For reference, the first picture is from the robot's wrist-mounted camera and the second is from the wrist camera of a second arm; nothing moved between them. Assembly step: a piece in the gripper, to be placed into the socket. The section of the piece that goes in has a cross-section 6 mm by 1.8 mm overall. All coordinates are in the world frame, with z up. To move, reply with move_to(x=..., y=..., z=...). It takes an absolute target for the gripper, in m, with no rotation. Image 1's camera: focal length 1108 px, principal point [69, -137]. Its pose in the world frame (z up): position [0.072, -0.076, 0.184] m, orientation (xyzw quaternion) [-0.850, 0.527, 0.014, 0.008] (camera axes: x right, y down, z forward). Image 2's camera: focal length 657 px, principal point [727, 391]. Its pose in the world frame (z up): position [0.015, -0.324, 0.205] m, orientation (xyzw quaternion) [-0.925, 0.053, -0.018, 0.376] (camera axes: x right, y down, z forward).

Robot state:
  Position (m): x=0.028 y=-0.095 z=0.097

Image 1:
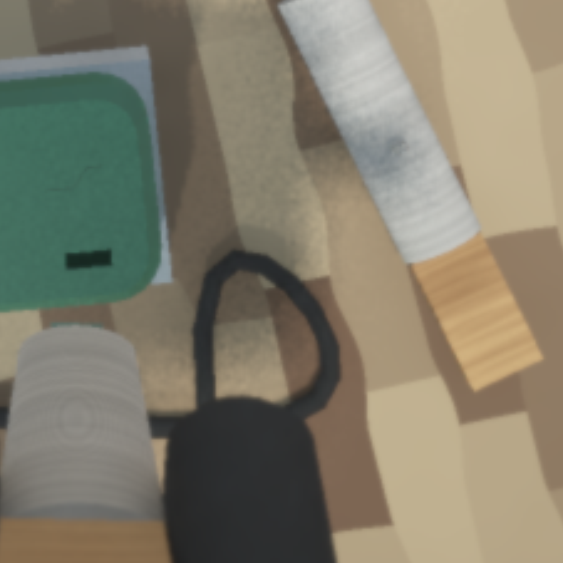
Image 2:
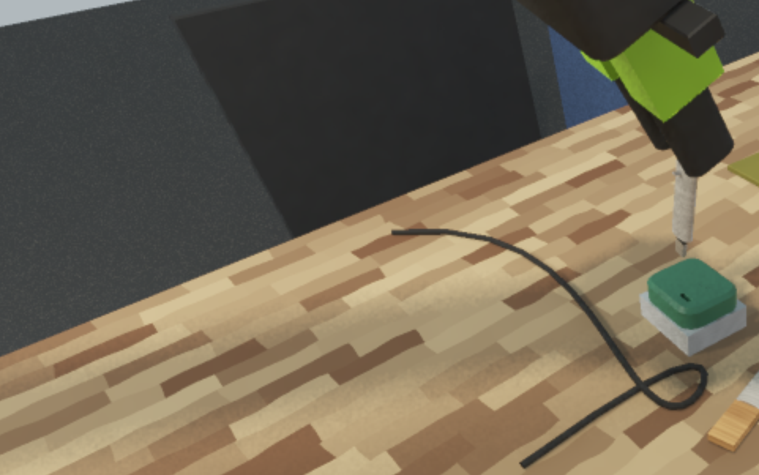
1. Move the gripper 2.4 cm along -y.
move_to(x=0.028, y=-0.119, z=0.097)
